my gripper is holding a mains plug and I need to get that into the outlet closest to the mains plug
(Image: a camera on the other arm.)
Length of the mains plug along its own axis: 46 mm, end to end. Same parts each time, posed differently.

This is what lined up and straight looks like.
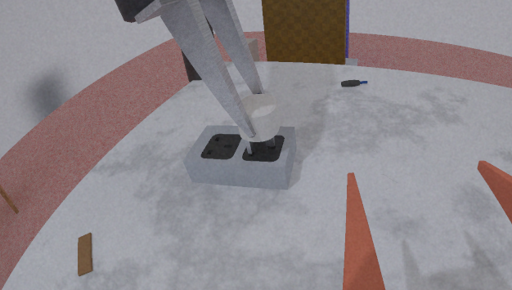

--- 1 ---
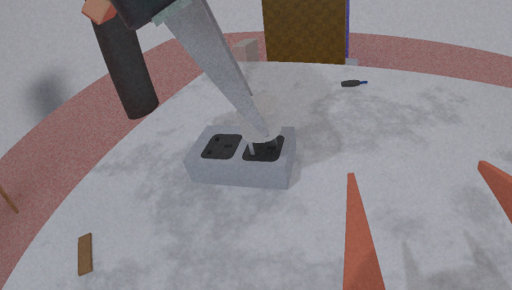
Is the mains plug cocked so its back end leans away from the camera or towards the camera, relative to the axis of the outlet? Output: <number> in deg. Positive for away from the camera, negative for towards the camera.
-1
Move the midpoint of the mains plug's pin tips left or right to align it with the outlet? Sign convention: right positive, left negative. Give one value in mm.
-1.9
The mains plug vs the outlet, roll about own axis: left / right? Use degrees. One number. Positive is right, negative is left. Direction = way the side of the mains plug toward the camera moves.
3
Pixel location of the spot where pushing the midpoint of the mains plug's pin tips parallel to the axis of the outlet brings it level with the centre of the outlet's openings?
(265, 147)
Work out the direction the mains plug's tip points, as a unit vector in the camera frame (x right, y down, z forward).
[0.03, 0.80, 0.60]

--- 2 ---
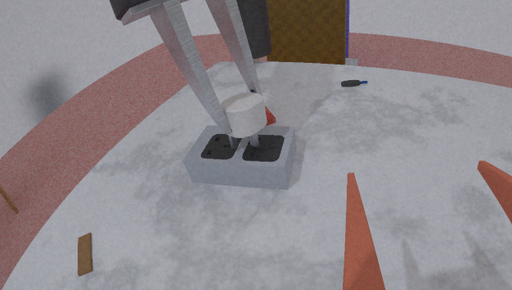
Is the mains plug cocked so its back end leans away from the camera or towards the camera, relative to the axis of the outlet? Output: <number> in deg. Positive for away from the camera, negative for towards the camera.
5
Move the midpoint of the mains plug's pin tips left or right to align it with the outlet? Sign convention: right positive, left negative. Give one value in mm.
13.2
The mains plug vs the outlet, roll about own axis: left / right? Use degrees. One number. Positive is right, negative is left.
-23
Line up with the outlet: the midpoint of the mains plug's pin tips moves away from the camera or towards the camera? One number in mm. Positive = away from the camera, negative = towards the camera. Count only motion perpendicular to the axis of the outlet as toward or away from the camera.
-4.9
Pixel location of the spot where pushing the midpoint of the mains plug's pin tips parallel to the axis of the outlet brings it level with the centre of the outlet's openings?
(250, 147)
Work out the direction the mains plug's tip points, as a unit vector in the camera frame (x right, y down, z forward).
[0.03, 0.85, 0.52]

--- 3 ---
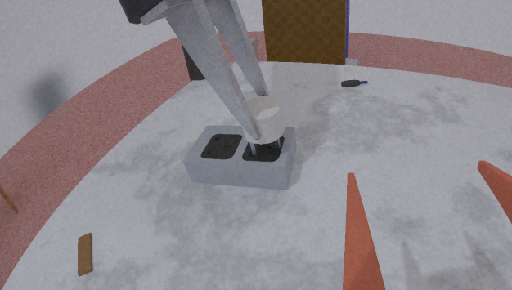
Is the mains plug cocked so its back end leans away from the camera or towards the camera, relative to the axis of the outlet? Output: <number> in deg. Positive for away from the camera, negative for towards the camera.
1
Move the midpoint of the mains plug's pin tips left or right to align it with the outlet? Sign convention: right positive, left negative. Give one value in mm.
-4.9
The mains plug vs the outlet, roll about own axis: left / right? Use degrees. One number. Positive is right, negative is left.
-4
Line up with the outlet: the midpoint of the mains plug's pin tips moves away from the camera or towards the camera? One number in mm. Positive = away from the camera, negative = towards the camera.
1.6
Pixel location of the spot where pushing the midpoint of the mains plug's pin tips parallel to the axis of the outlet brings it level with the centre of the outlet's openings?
(268, 147)
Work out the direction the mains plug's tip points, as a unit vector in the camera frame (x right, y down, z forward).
[0.05, 0.81, 0.59]
